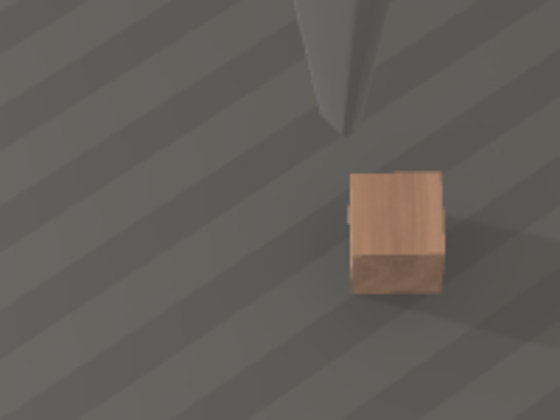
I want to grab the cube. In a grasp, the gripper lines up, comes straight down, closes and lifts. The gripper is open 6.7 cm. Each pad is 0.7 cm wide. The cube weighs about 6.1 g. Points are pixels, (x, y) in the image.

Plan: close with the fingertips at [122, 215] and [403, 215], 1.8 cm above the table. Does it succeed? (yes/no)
no
